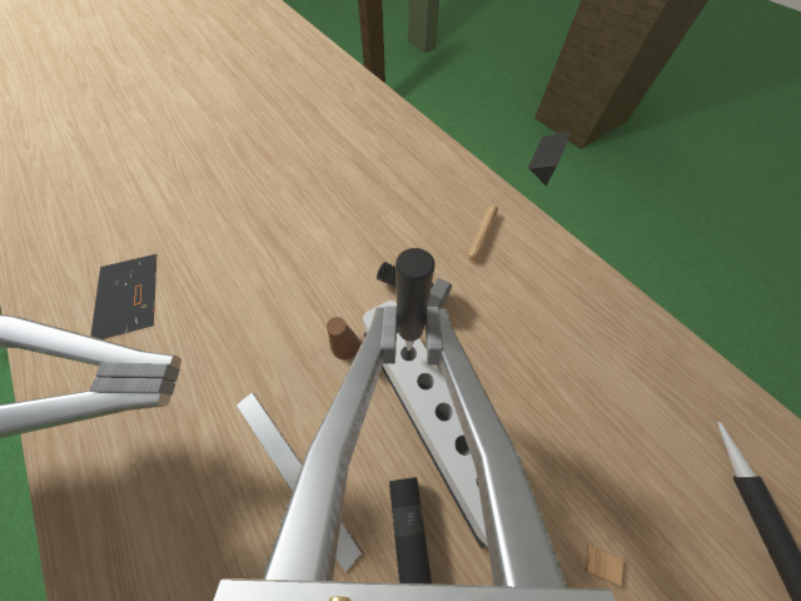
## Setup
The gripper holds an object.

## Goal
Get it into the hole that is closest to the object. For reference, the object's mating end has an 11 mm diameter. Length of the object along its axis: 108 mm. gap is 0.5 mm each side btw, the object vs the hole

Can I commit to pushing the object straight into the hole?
Yes. It's lined up and straight, so slide it straight in.
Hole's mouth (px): [408, 353]
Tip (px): [409, 349]
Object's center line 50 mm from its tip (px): [411, 320]
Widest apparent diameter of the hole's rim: 16 px
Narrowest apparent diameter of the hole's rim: 16 px
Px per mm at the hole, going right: 1.4
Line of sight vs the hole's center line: 18 degrees
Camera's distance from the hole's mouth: 23.2 cm
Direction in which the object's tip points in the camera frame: [0.00, 0.46, 0.89]
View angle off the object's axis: 18 degrees
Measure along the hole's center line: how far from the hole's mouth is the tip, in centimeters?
Hard to tell from this far: probably 0 to 1.9 cm. A closer look would settle it.
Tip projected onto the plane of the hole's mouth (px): [408, 353]
